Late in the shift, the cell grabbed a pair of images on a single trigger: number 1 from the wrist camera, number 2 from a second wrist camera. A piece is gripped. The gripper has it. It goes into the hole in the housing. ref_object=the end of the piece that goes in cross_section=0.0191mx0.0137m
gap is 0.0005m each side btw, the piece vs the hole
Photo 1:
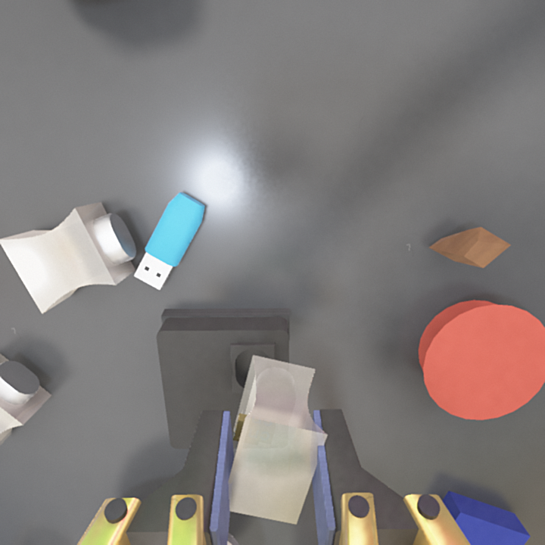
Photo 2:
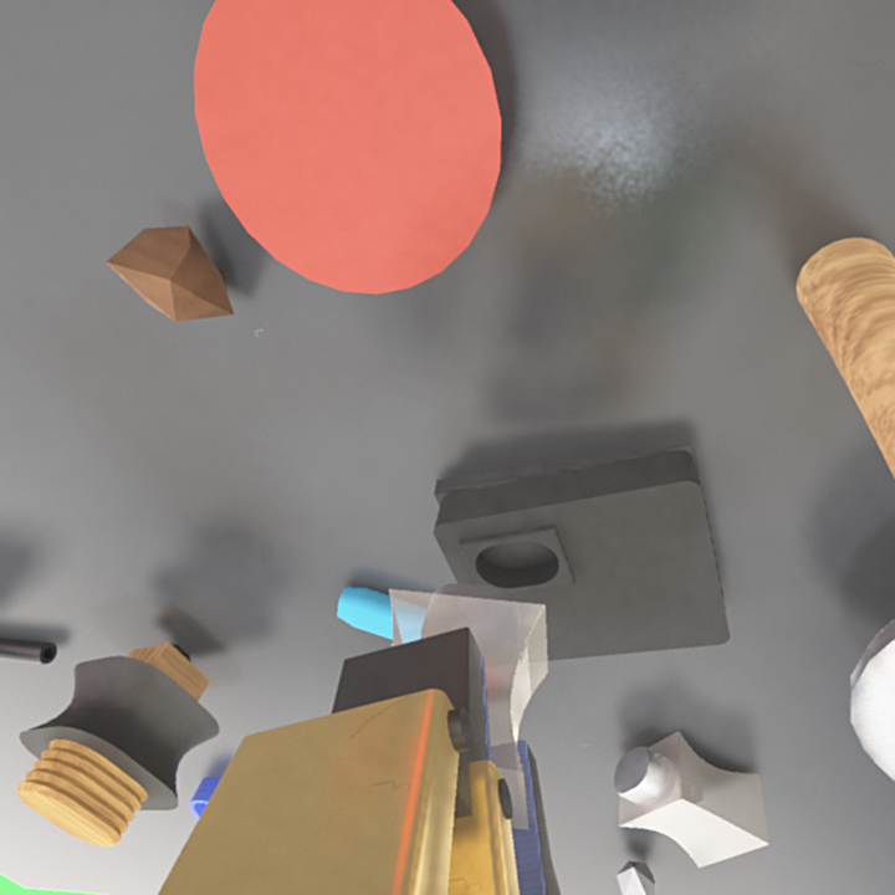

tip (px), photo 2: (476, 605)

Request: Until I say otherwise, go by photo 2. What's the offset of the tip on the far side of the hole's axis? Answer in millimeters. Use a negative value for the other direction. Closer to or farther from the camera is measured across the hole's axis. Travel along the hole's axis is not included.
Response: -6

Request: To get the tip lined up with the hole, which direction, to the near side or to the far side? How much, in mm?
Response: 6 mm to the far side
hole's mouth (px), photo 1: (253, 370)
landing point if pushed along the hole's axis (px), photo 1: (273, 359)

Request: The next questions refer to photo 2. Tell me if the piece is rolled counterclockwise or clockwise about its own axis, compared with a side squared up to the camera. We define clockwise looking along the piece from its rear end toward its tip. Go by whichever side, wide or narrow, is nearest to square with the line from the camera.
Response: counterclockwise

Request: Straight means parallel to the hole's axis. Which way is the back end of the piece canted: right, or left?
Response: It's canted left.

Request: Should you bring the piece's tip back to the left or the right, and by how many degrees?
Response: The left, 4°

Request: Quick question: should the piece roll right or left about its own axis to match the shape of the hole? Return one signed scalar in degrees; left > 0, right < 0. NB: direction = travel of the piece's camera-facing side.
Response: 14

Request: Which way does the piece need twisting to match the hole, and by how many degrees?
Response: Counterclockwise, 14°

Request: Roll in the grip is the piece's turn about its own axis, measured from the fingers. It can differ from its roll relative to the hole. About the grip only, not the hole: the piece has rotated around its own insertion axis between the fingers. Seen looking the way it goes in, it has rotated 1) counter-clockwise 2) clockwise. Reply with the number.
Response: 2
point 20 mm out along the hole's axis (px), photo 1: (250, 403)
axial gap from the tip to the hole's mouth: 19 mm
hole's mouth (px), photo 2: (516, 565)
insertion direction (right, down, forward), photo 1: [0.00, -0.36, 0.93]
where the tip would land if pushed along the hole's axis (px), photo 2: (486, 543)

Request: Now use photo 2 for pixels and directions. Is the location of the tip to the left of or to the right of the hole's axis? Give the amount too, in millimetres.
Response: 8 mm left

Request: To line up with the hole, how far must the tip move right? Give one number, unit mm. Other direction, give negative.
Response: 8

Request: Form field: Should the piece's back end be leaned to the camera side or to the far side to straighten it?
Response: The back end should be leaned 2° to the camera side.

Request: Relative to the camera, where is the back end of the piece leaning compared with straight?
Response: Away from the camera
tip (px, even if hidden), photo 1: (273, 389)
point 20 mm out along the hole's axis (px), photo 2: (510, 633)
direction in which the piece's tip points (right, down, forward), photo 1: [0.01, -0.29, 0.96]
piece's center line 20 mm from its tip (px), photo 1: (272, 427)

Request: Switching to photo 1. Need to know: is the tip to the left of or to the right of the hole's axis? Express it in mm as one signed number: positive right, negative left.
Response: 8

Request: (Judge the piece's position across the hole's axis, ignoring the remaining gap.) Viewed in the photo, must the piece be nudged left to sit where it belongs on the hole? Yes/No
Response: Yes
